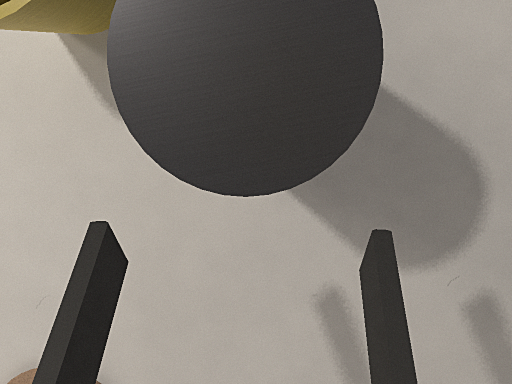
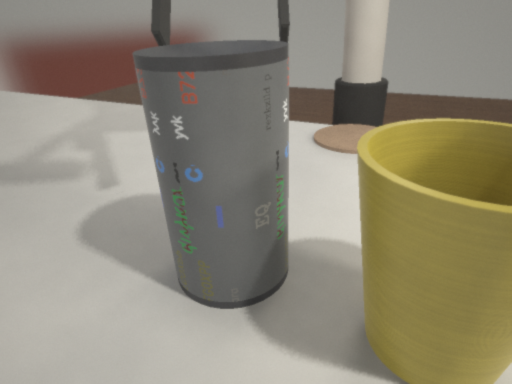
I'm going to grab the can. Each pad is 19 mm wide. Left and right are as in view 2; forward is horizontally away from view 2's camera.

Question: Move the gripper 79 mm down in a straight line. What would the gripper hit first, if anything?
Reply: Nothing
